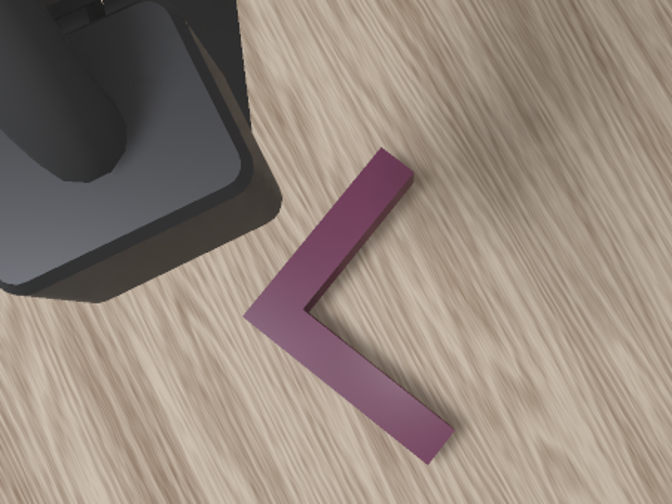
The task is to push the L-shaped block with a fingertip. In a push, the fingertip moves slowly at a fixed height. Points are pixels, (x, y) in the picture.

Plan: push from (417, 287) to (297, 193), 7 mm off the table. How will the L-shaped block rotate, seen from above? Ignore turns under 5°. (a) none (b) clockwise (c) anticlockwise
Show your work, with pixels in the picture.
In the picture, it goes mostly left.
The center of mass is at (347, 310).
The push's line passes above the center of mass.
Pushing left, above the center of mass, turns it counterclockwise.
Answer: c
